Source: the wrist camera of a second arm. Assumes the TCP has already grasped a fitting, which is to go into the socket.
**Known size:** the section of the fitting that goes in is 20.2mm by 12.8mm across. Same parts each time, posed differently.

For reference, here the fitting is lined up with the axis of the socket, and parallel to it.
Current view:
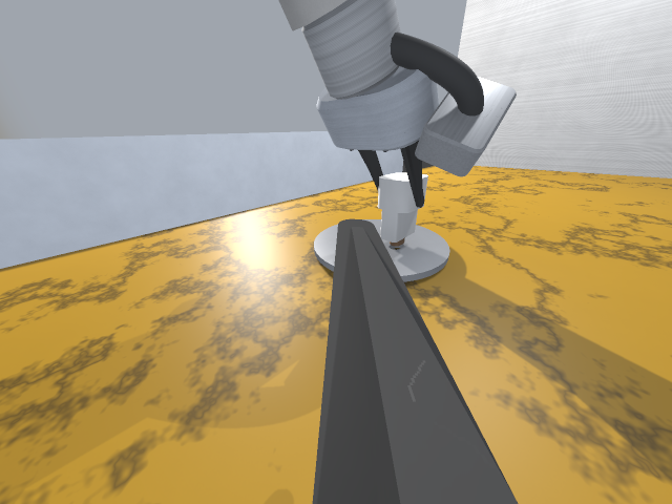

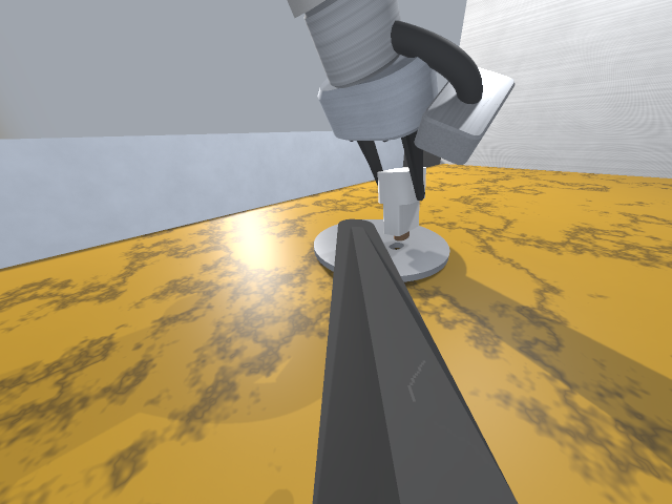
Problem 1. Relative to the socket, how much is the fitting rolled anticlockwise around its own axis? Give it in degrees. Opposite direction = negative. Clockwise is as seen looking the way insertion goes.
0
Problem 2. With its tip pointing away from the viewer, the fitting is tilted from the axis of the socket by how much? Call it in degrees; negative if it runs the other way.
-3
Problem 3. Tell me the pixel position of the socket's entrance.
(396,245)
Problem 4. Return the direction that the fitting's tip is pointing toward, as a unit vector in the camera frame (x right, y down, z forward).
[0.11, 0.92, 0.38]

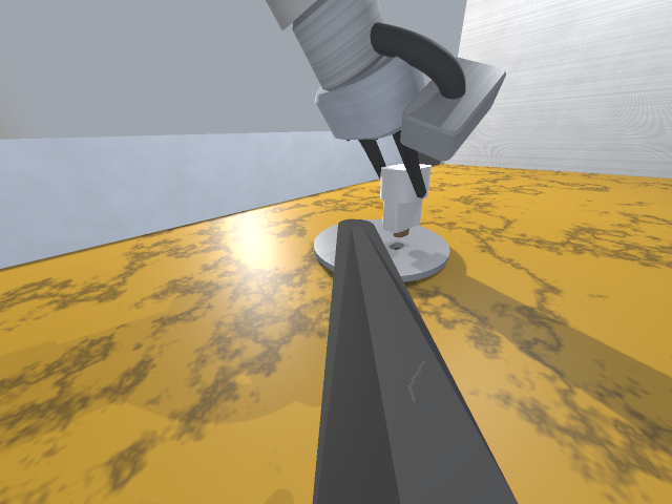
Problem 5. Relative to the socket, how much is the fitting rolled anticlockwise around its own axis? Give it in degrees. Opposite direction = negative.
-9
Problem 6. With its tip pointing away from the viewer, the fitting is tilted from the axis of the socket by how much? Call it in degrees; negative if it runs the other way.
0
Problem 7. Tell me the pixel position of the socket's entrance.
(396,245)
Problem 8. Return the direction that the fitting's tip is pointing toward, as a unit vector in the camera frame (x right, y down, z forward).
[0.06, 0.89, 0.45]

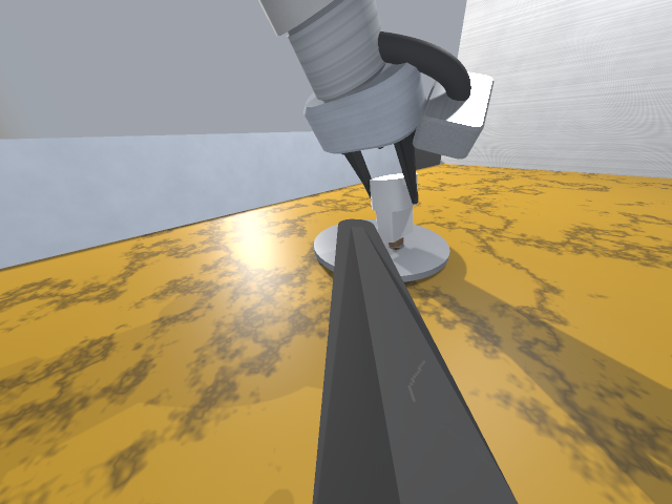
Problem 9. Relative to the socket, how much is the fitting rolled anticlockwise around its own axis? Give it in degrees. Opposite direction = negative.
-1
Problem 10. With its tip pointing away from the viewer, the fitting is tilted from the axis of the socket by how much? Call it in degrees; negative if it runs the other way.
-4
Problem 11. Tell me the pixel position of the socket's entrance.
(396,245)
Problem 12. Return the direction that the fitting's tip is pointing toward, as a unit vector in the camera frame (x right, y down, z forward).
[0.13, 0.92, 0.37]

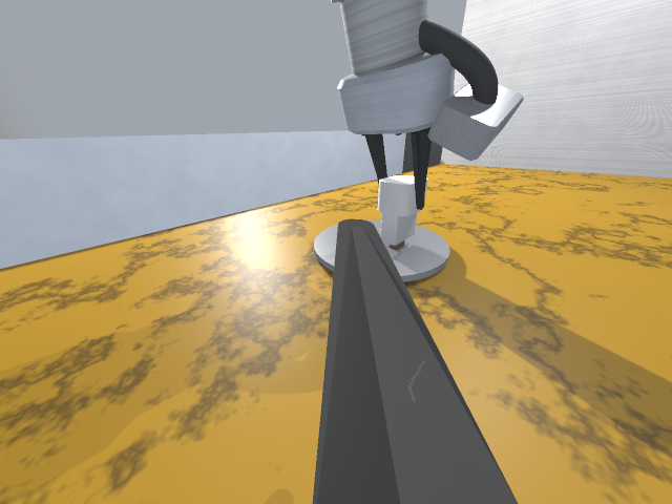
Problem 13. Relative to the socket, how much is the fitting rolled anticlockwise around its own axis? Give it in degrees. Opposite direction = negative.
0
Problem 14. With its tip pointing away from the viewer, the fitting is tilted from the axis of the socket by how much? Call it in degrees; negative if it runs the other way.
0
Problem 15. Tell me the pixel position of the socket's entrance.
(396,245)
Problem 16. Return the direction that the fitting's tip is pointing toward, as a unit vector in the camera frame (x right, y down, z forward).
[0.03, 0.89, 0.46]

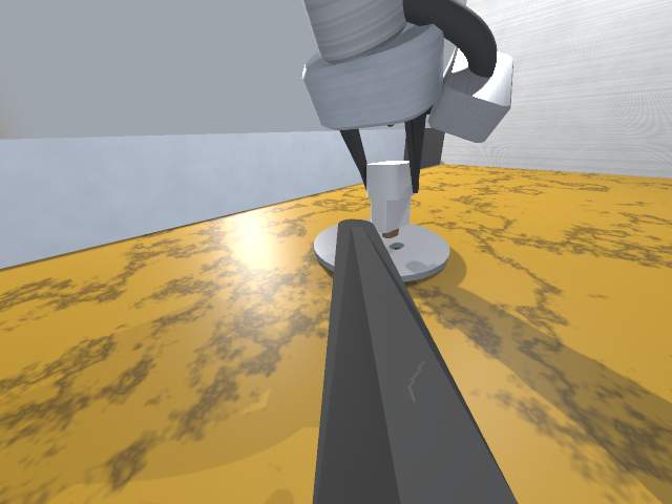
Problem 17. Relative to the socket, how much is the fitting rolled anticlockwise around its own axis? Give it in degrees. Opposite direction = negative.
-4
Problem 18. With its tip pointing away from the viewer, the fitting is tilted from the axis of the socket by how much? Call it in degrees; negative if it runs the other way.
-2
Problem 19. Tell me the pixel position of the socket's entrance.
(396,245)
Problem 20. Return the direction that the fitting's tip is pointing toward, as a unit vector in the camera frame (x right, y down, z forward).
[0.07, 0.91, 0.41]

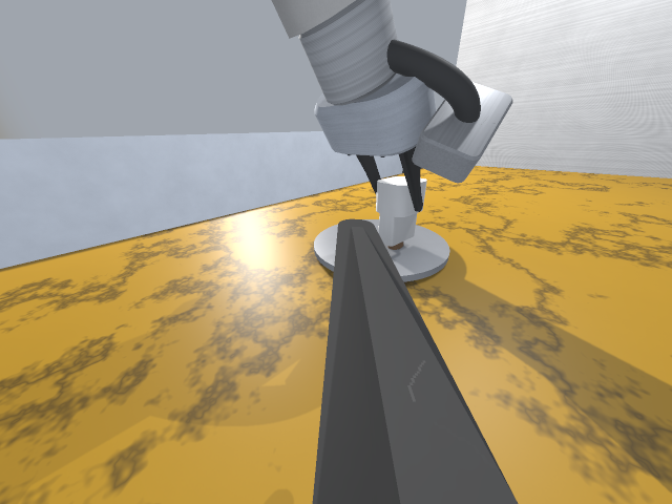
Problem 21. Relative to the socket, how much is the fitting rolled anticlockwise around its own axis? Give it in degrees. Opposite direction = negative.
-5
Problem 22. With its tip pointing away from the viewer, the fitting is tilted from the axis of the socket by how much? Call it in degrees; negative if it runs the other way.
0
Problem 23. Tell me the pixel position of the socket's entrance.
(396,245)
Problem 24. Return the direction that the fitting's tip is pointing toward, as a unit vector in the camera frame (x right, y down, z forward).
[0.03, 0.89, 0.46]
